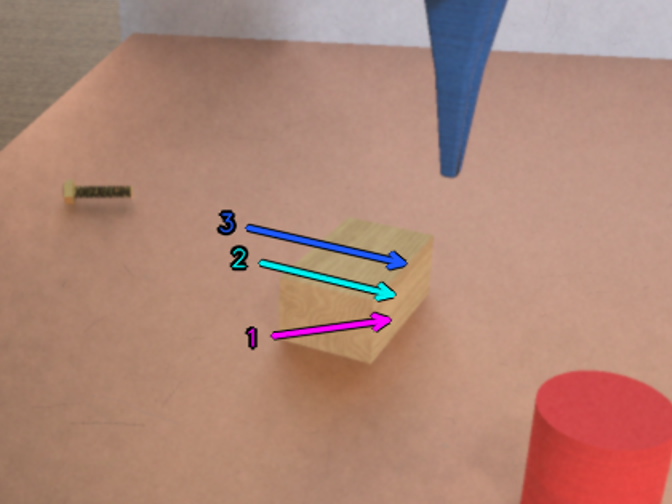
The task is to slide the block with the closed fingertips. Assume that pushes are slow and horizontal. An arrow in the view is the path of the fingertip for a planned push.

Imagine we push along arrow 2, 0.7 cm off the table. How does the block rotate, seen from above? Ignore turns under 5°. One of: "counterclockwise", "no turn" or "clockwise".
clockwise
